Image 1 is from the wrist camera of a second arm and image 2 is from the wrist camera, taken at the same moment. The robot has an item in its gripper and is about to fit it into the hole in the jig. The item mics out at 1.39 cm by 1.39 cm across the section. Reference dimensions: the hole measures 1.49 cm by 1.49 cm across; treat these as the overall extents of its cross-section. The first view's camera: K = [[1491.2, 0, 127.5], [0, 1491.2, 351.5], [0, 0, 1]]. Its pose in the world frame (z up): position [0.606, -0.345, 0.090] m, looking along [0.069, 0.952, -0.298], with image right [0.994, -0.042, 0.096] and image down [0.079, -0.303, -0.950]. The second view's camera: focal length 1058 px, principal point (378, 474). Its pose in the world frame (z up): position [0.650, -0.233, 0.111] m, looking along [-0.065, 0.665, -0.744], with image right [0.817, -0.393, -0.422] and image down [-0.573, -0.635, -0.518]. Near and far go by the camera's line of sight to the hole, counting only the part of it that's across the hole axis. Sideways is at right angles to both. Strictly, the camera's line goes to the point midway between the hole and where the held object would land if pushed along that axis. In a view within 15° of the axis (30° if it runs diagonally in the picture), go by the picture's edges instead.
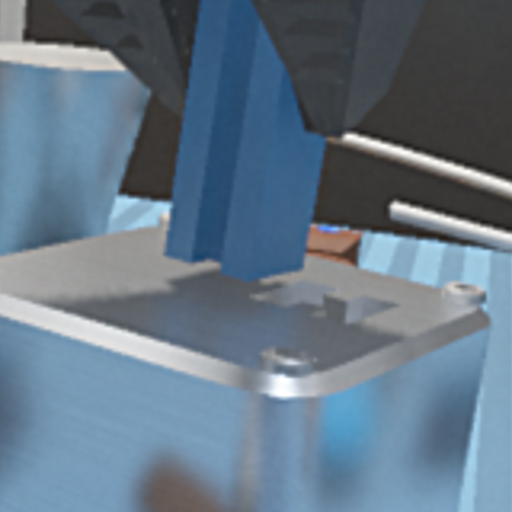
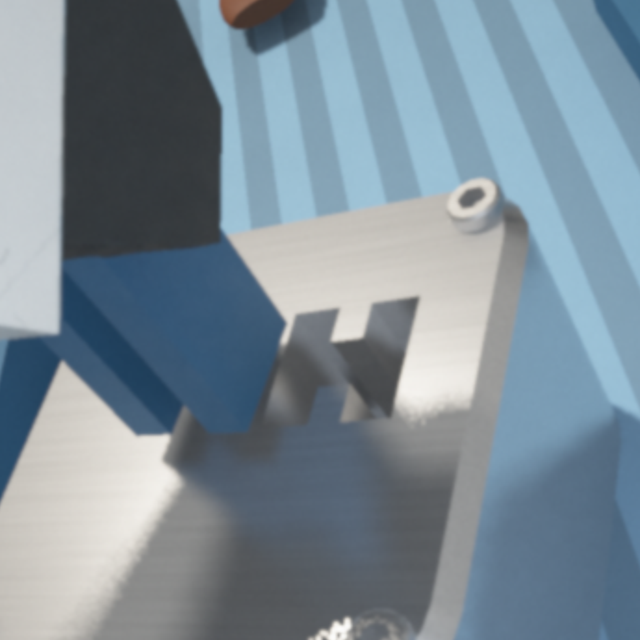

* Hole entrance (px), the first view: (325, 301)
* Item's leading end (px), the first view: (233, 263)
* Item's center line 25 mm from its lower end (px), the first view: (263, 80)
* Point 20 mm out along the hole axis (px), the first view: (346, 153)
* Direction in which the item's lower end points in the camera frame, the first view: [-0.14, 0.95, 0.29]
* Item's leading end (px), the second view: (212, 379)
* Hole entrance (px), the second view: (340, 362)
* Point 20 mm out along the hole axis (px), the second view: (237, 225)
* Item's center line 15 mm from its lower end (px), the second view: (130, 281)
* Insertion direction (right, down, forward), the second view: [0.42, 0.52, 0.74]
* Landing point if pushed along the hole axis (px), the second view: (225, 394)
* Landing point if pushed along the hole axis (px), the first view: (231, 281)
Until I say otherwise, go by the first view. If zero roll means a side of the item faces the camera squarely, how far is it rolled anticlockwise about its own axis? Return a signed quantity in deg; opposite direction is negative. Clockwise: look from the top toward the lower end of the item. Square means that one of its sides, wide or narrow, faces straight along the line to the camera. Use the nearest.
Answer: -32
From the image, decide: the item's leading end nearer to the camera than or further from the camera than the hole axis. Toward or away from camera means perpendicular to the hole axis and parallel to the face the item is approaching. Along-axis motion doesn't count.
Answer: Further
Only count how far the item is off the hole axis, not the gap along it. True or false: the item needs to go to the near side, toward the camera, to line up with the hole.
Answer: True
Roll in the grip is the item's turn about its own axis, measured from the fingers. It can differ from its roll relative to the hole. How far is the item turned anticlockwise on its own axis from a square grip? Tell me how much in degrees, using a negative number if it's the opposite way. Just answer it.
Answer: 4
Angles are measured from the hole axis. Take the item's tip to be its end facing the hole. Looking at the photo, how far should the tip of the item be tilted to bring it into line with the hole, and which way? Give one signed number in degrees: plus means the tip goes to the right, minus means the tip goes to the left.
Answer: 2°
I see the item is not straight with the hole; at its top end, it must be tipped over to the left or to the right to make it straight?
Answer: It must be tipped to the left.
